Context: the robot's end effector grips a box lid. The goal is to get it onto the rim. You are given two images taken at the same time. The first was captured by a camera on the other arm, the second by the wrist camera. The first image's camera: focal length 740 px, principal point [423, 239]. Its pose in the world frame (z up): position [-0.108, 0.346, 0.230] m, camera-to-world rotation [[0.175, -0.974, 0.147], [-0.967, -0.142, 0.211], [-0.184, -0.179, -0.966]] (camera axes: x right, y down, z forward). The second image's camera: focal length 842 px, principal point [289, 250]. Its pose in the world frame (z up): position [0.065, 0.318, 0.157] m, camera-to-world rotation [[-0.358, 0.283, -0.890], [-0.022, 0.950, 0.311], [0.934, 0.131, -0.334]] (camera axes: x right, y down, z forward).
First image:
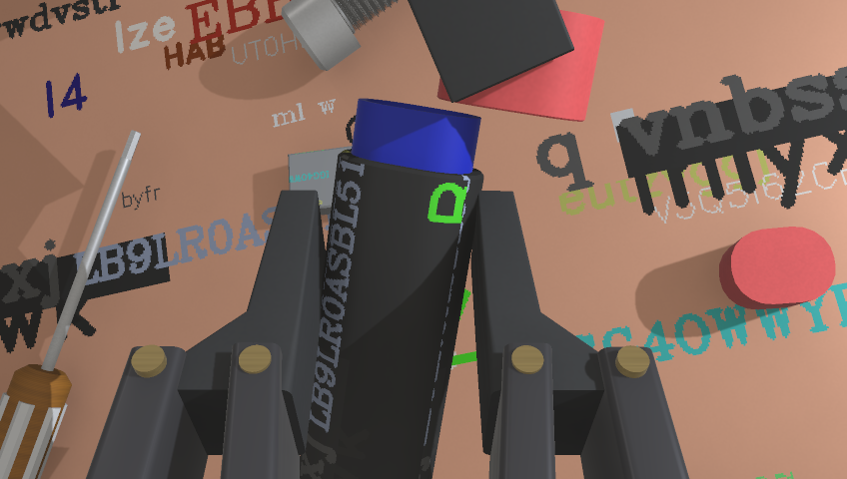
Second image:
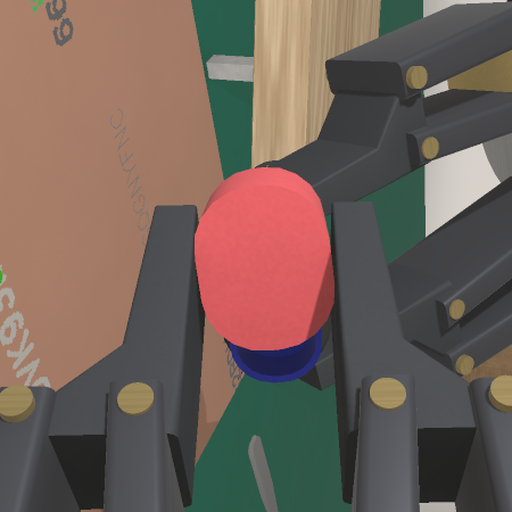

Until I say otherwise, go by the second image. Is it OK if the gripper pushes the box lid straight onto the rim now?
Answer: No. Turn the box lid 6 degrees clockwise, as seen from its tail end. Move the box lid 2.2 mm right and 15.8 mm away from the camera. Then guide it straight on.
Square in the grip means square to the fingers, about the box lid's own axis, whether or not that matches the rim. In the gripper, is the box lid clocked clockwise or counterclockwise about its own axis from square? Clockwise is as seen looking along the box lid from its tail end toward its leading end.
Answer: Counterclockwise
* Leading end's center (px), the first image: [510, 109]
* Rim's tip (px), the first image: [420, 108]
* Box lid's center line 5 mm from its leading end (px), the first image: [515, 81]
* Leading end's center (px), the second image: [266, 242]
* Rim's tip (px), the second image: [275, 325]
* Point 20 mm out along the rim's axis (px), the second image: [274, 368]
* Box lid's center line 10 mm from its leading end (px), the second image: [265, 258]
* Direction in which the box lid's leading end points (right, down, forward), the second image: [-0.01, -0.26, 0.97]
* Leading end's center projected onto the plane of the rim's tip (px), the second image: [267, 239]
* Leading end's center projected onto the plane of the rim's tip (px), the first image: [507, 122]
